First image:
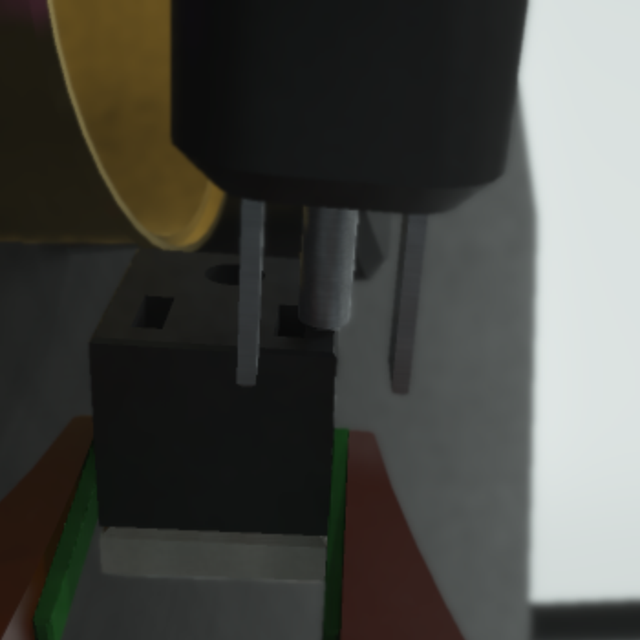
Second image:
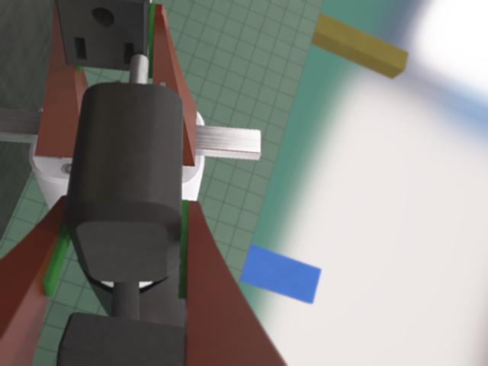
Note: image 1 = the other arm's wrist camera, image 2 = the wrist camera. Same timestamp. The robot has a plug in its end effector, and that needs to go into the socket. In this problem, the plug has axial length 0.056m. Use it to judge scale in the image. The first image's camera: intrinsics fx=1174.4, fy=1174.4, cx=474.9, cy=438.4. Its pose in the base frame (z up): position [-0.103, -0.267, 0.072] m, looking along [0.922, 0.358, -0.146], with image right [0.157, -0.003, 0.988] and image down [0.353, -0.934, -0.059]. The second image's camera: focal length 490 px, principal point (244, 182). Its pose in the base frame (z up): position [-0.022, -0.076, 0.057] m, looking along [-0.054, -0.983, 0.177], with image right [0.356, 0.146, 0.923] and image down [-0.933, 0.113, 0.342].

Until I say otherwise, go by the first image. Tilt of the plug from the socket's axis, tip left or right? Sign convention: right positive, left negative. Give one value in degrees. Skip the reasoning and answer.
-1
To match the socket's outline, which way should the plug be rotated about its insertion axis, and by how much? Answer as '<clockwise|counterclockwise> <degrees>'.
clockwise 2
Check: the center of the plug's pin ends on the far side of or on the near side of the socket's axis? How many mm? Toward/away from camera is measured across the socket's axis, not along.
near side, 12.9 mm
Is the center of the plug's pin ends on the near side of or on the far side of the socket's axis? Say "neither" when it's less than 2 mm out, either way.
near side
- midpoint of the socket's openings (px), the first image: (228, 295)
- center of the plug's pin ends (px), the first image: (323, 350)
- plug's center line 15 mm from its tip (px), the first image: (334, 186)
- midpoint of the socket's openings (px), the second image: (103, 36)
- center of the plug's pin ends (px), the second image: (140, 75)
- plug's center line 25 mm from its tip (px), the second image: (135, 144)
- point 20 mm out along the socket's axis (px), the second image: (93, 91)
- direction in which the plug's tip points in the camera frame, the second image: [-0.06, -0.84, 0.54]
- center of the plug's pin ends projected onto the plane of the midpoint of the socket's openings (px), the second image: (140, 74)
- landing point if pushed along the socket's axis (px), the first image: (323, 354)
